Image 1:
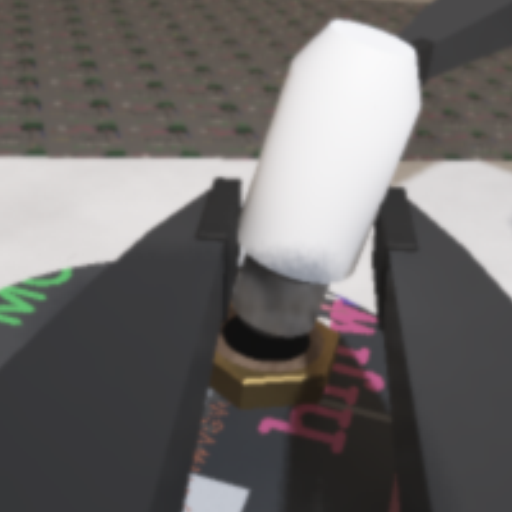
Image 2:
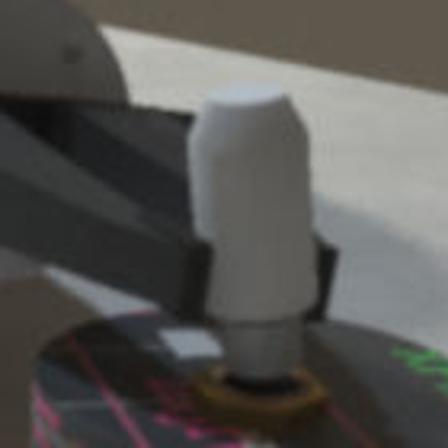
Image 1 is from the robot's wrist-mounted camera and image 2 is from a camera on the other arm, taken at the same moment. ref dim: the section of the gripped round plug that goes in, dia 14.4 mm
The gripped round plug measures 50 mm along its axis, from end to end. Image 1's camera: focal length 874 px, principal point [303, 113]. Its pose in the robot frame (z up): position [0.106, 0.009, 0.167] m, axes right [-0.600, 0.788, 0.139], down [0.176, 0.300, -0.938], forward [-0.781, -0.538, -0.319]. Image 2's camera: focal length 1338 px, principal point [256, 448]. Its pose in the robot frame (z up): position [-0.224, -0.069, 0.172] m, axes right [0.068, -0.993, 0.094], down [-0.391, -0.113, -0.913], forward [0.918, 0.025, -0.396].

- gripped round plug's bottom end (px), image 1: [269, 319]
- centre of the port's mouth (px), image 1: [266, 336]
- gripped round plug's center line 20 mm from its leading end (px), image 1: [307, 214]
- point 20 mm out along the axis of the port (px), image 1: [282, 226]
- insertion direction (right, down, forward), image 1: [-0.14, 0.94, 0.32]
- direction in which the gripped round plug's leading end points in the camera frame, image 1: [-0.32, 0.89, 0.32]
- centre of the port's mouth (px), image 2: [260, 382]
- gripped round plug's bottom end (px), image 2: [264, 371]
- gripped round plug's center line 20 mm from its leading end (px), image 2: [257, 266]
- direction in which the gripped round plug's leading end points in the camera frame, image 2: [0.06, 0.88, 0.48]
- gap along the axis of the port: 2.6 mm
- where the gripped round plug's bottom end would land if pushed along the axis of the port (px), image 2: [263, 384]
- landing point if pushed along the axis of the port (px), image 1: [267, 332]

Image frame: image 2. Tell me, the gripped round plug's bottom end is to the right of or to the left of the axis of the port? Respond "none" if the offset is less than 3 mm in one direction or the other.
none

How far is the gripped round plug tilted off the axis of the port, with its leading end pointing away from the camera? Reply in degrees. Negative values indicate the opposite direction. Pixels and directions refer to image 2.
+6

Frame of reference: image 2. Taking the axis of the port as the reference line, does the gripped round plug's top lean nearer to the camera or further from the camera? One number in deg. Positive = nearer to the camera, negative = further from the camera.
+6

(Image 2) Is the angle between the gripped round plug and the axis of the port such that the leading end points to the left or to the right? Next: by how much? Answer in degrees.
right, 9°

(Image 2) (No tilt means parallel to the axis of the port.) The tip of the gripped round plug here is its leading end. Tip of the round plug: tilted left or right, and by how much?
Right by 9°

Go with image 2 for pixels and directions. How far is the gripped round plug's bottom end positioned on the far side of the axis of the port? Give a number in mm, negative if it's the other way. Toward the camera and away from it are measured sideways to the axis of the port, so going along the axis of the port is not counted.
-0.9

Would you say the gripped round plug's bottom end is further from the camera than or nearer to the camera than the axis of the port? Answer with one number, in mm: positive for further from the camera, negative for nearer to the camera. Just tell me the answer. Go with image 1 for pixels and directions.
+1.0
